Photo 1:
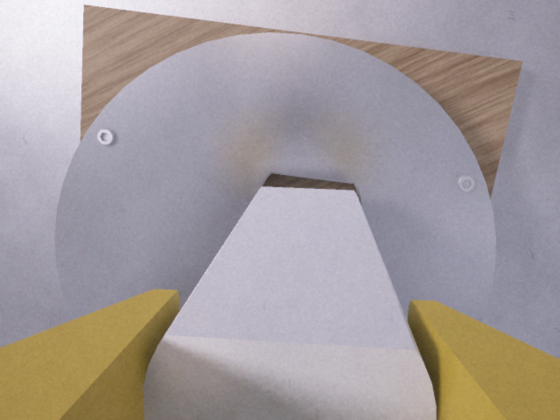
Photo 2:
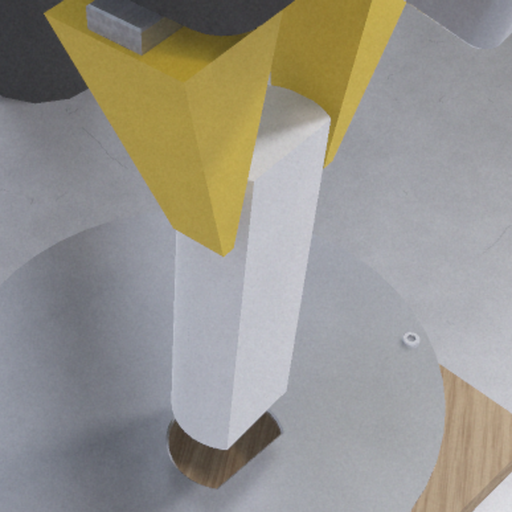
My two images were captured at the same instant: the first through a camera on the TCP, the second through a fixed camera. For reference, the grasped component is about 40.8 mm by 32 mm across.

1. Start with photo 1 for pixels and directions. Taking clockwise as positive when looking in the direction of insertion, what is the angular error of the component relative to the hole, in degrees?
-6°
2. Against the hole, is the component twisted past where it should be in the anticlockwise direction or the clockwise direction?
anticlockwise
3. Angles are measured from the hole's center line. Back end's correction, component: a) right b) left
a
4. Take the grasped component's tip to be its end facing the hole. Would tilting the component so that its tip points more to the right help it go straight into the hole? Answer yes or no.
no
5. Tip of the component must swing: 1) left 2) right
1
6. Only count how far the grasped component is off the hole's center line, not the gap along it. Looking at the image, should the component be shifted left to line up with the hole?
No
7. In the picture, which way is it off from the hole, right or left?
left
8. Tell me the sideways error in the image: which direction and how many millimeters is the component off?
Left, 1 mm
